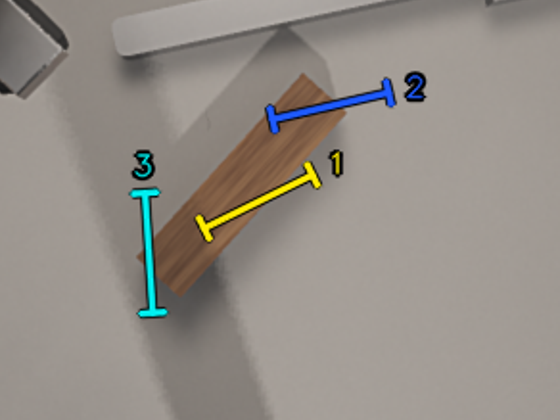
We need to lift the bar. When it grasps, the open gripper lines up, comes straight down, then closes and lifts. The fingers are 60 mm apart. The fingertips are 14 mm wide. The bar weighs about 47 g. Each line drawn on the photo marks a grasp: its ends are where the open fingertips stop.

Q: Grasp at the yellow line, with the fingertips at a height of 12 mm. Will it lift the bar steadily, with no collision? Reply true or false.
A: false
